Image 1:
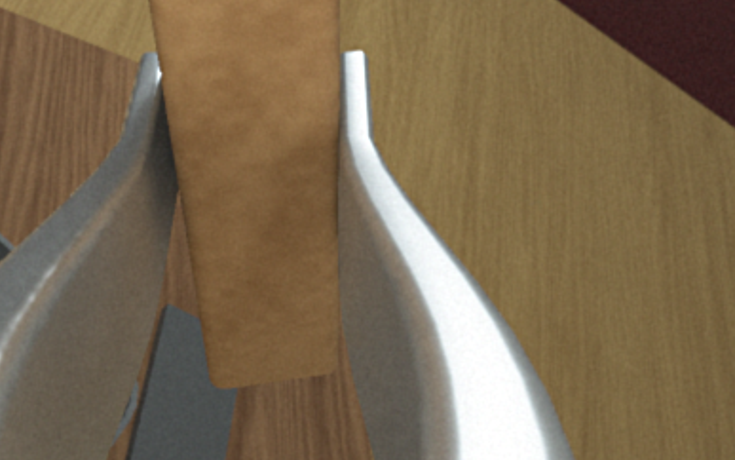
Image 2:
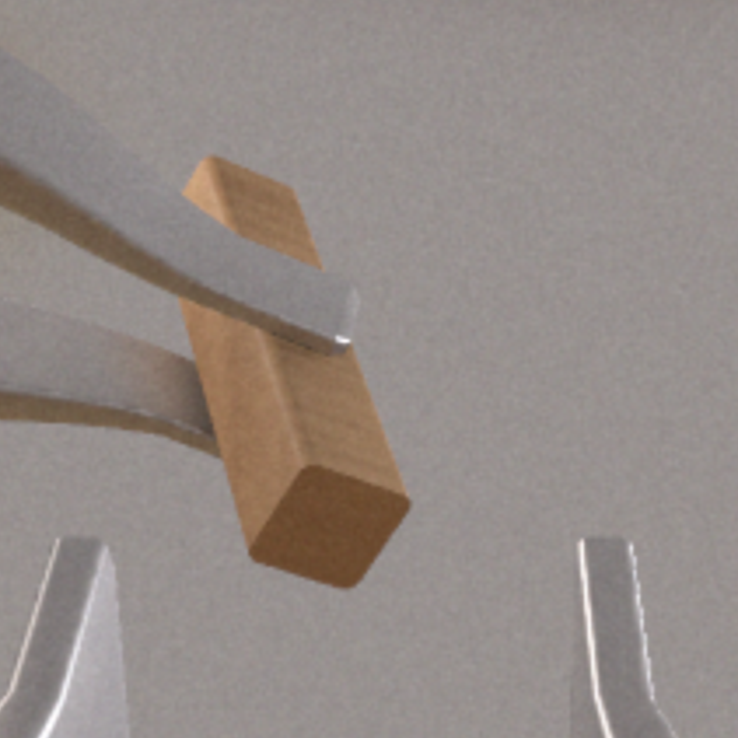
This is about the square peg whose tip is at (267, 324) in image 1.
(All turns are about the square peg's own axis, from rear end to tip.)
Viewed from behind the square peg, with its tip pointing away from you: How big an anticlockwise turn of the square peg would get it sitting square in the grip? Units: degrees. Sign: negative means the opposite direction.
-9
